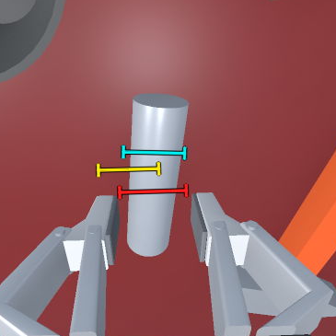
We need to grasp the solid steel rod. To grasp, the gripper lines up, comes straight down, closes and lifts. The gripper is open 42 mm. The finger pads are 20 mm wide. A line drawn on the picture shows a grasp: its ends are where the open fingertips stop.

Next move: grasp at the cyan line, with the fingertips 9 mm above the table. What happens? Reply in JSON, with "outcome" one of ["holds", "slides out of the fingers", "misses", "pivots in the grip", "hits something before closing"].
{"outcome": "holds"}
